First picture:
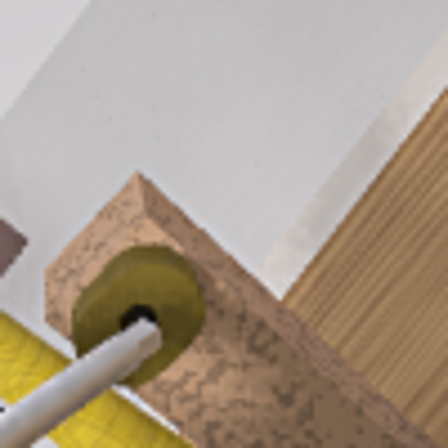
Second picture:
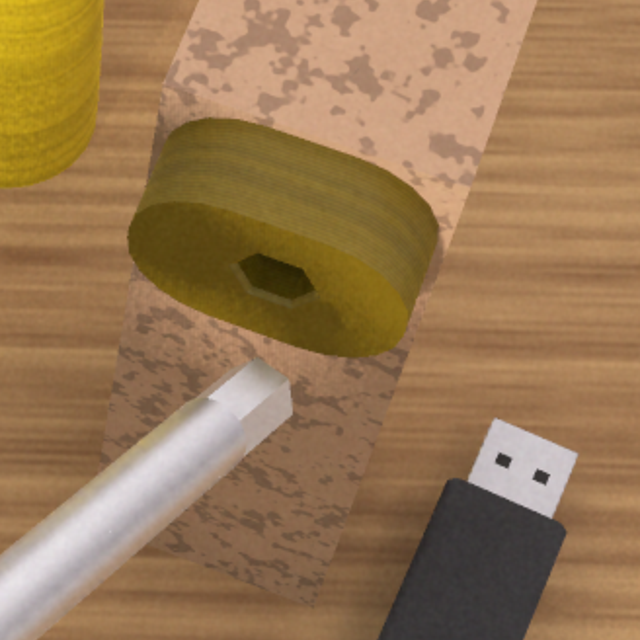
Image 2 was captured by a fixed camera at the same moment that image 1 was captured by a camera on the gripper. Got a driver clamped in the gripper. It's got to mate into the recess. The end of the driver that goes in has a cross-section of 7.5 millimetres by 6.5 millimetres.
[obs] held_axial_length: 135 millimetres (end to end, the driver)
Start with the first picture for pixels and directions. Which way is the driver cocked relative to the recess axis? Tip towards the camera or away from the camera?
Away
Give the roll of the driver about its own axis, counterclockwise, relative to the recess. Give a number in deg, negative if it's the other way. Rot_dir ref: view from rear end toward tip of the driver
-2
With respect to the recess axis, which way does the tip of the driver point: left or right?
Right
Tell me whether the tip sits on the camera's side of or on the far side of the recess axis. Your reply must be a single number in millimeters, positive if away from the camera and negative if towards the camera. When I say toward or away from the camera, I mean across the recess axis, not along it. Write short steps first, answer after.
The first picture: tip at x=147, y=336, recess at x=139, y=322
The second picture: tip at x=263, y=389, recess at x=274, y=281
Let g be the gap along the axis, d the offset away from the first picture's camera, and s the offset to the right in the first picture
s ≈ 1.2 mm
In the first picture it looks 2.8 mm out along the axis: 0.44 g + 0.9 d = 2.8
In the second picture it looks 10.2 mm out along the axis: 0.87 g + 0.4 d + 0.29 s = 10.2
Solving: g = 12.8 mm, d = -3.1 mm
Final answer: -3.1
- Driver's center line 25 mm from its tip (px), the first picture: x=86, y=379
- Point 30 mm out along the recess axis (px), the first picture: x=149, y=393
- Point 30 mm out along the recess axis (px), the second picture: x=174, y=536
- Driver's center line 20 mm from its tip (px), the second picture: x=156, y=480
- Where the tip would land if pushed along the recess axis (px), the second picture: x=304, y=283
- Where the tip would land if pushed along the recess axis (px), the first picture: x=143, y=308
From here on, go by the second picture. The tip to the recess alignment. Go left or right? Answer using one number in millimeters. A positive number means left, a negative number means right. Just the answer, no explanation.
+2.9
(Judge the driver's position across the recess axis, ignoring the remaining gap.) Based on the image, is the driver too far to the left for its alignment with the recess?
No
